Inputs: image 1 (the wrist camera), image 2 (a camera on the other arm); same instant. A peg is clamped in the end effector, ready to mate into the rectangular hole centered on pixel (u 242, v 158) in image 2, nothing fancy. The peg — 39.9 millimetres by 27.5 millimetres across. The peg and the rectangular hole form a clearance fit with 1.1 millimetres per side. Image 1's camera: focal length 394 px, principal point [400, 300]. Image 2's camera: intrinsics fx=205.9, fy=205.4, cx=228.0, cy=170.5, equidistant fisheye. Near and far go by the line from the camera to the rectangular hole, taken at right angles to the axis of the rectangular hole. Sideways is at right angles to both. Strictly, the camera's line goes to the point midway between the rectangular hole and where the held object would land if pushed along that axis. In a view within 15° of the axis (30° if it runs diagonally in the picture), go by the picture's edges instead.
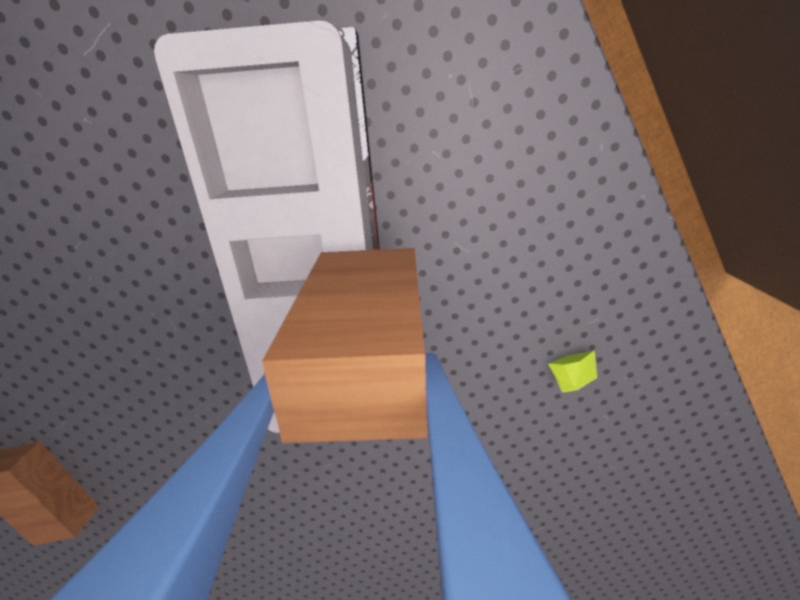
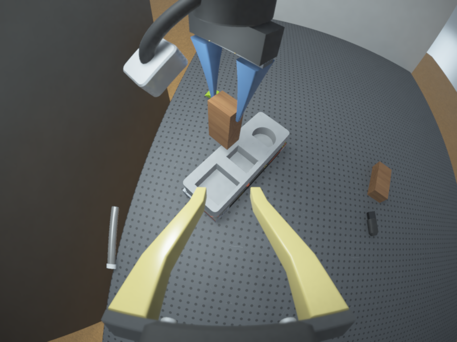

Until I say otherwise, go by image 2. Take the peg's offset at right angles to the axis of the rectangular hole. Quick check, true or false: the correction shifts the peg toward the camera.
True

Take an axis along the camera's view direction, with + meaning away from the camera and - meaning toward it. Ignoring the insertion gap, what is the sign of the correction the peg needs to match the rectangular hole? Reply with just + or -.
-

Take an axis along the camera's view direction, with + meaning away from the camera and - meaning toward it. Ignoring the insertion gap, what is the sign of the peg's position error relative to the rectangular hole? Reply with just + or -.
+

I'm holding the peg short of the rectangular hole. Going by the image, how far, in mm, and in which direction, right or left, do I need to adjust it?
34 mm, right
